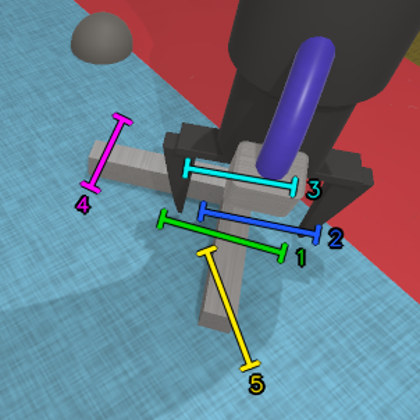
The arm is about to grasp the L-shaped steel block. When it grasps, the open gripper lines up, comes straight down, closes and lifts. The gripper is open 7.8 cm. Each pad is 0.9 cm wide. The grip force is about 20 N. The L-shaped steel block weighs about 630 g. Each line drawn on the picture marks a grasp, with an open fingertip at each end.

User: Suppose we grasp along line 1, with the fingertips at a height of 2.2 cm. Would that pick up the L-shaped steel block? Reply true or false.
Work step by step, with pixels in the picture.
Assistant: Open fingertips: (161, 218) and (282, 253)
Way in: clear.
Between the pads: nothing. They close 0.3 cm short of it.
Answer: false
